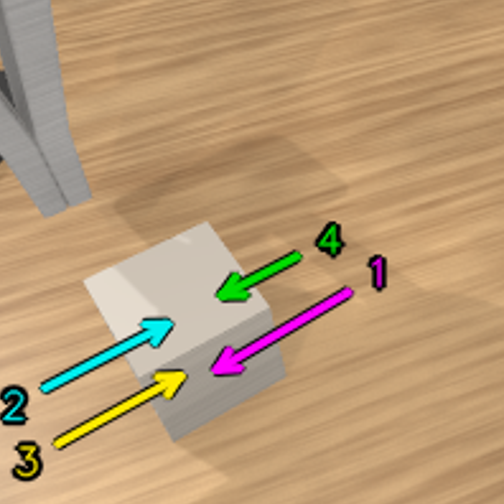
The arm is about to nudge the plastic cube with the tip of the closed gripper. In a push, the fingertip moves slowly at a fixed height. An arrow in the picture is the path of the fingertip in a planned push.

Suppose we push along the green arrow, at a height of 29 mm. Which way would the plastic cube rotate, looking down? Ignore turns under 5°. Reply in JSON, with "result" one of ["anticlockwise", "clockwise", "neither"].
{"result": "neither"}
